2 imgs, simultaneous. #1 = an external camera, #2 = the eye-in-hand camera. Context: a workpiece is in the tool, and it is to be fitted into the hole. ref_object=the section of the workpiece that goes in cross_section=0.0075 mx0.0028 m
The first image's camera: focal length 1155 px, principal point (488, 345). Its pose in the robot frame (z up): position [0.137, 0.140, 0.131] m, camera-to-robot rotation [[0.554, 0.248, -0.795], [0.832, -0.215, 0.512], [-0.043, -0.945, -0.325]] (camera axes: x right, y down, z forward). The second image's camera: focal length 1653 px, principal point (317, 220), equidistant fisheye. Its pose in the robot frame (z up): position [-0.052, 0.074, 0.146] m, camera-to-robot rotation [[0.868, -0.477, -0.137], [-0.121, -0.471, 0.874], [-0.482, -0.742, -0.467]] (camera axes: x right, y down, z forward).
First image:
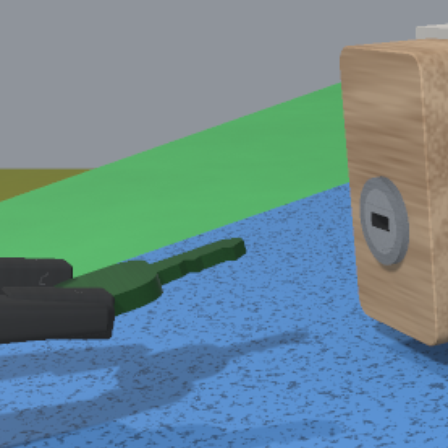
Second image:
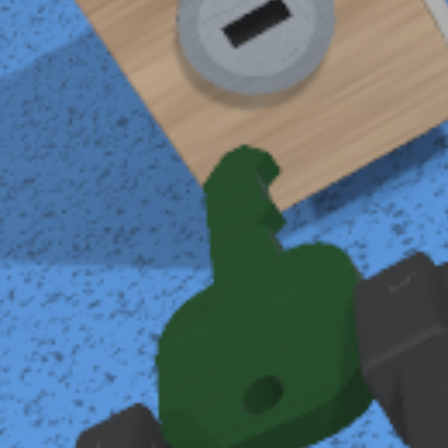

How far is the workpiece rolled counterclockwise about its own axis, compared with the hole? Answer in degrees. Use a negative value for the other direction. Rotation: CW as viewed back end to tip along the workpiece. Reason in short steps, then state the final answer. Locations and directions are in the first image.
Across its tip, its midline runs from (241, 238) to (245, 251)
Matched to the hole, that would run from (241, 238) to (245, 251)
So it's rolled about 0°
Answer: 0
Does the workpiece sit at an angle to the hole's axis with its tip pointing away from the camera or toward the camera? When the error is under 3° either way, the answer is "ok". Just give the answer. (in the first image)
Toward
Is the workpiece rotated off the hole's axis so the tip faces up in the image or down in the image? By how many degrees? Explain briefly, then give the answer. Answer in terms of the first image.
Tip at (243, 244)
20 mm back along its center line: (146, 278)
If it were straight, that would be at (144, 262)
The difference has a component of 15.6 px down in the image
At about 5.3 px/mm, that's 15.6 / 5.3 = 2.9 mm
Its back end leans asin(2.9 / 20) = 8° that way, so its tip points up in the image
Answer: Up, 8°
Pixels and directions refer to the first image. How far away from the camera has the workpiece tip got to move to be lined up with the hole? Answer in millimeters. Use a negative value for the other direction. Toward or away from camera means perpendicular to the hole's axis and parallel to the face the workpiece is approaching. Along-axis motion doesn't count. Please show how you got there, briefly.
The first image: tip at (243, 244), hole at (380, 221)
The second image: tip at (240, 158), hole at (256, 22)
Let g be the gap along the axis, d the offset away from the first image's camera, and s the offset downward in the first image
s ≈ -0.3 mm
In the first image it looks 27.5 mm out along the axis: 0.89 g + 0.45 d = 27.5
In the second image it looks -4.7 mm across the axis (right is positive): -0.85 d + 0.52 s = -4.7
Solving: g = 28.2 mm, d = 5.3 mm
Answer: -5.3
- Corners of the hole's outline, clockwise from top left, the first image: (370, 211), (388, 217), (389, 232), (371, 225)
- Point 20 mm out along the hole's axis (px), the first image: (291, 237)
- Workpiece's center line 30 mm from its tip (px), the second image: (268, 372)
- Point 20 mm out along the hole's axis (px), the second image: (273, 92)
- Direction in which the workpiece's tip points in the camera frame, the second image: [-0.12, -0.64, 0.76]
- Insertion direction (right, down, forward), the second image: [-0.12, -0.47, 0.87]
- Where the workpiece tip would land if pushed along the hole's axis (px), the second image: (221, 51)
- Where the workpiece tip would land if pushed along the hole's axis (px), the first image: (368, 222)
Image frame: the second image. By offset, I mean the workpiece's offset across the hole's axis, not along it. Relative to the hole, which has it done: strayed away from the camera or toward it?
away
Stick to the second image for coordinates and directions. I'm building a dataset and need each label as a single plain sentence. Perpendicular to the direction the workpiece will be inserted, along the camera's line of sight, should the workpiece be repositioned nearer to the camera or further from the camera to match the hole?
It should be repositioned nearer to the camera.
